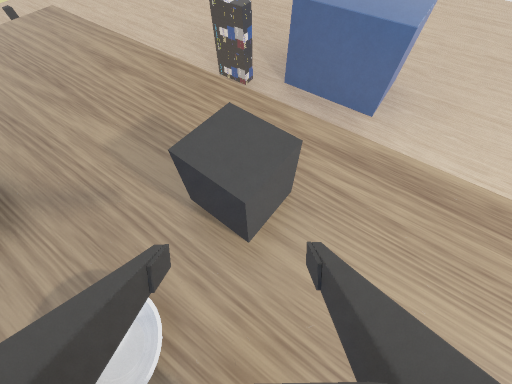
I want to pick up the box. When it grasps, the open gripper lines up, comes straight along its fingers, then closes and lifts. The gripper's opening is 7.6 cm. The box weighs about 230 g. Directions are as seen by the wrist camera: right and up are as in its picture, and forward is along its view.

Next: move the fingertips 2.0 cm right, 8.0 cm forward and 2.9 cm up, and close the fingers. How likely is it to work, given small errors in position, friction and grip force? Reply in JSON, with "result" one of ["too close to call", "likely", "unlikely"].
{"result": "unlikely"}

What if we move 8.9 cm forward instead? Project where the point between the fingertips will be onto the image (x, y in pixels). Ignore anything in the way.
(245, 229)

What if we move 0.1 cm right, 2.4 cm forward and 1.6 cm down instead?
(242, 268)

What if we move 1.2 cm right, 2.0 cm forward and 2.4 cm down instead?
(258, 283)

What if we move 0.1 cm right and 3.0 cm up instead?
(240, 200)
